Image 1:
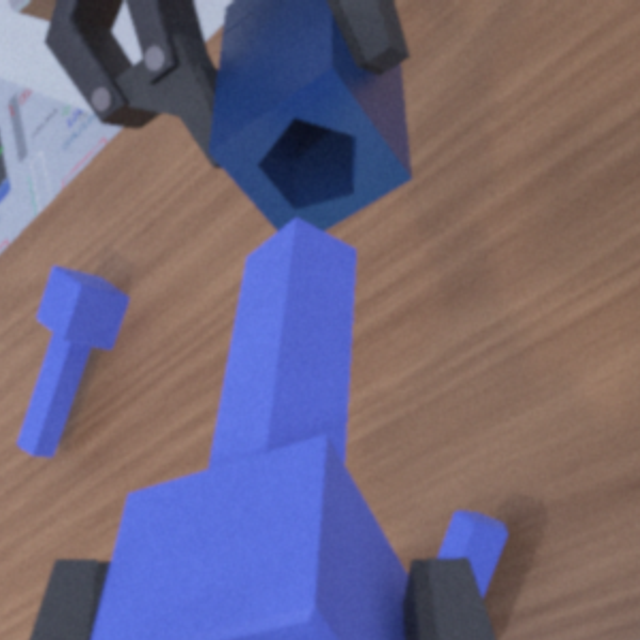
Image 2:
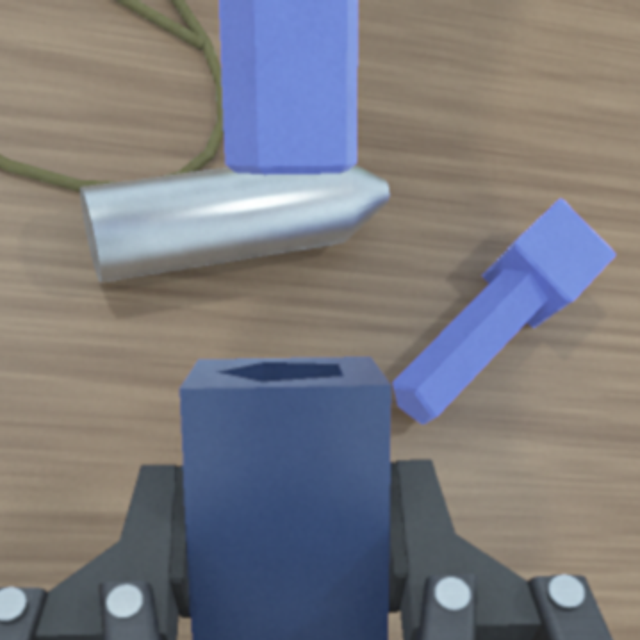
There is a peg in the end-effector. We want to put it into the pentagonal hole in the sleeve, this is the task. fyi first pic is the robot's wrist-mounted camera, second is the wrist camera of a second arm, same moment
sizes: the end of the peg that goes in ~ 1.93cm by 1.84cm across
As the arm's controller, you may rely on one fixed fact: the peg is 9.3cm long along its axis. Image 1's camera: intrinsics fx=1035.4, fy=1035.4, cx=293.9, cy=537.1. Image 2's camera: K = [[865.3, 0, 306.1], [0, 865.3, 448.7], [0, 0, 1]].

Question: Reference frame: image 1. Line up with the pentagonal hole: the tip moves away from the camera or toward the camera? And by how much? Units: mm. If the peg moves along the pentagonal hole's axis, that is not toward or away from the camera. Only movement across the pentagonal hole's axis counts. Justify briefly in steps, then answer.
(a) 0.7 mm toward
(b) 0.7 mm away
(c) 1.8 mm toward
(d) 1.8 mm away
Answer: Image 1: tip at [303, 265], pentagonal hole at [311, 165]
Image 2: tip at [294, 172], pentagonal hole at [285, 370]
Let g be the gap along the axis, d the offset away from image 1's camera, and s the offset to the right in image 1
s ≈ -1.2 mm
In image 1 it looks 16.6 mm out along the axis: 0.53 g + 0.85 d = 16.6
In image 2 it looks 28.3 mm out along the axis: 0.99 g + 0.13 d + 0.09 s = 28.3
Solving: g = 28.5 mm, d = 1.8 mm
=> c
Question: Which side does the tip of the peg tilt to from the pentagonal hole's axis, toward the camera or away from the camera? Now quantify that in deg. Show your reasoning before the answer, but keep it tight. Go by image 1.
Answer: Tip at [303, 265]
50 mm back along its center line: [281, 458]
If it were straight, that would be at [300, 477]
The difference has a component of 17.6 px toward the camera
At about 4.56 px/mm, that's 17.6 / 4.56 = 3.9 mm
Its back end leans asin(3.9 / 50) = 4° that way, so its tip points away from the camera
=> away, 4°
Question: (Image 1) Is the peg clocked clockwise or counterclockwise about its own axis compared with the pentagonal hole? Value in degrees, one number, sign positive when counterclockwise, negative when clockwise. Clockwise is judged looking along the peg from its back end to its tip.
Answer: -11
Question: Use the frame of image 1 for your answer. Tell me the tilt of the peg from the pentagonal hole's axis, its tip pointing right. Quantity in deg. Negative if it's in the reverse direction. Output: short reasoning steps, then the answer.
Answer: Tip at [303, 265]
50 mm back along its center line: [281, 458]
If it were straight, that would be at [300, 477]
The difference has a component of 19.0 px left
At about 6.83 px/mm, that's 19.0 / 6.83 = 2.8 mm
Its back end leans asin(2.8 / 50) = 3° that way, so its tip points right
=> 3
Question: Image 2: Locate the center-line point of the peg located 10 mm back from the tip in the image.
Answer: [293, 97]
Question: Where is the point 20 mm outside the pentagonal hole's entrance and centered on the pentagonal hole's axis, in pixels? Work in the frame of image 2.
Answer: [282, 234]
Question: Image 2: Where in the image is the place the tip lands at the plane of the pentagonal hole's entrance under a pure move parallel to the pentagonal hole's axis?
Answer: [297, 370]
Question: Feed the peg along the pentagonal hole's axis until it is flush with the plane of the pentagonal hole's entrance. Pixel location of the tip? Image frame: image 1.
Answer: [305, 173]
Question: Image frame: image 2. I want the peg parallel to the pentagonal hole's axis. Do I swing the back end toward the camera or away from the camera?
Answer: away
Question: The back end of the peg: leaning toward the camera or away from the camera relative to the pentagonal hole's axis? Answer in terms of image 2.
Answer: toward
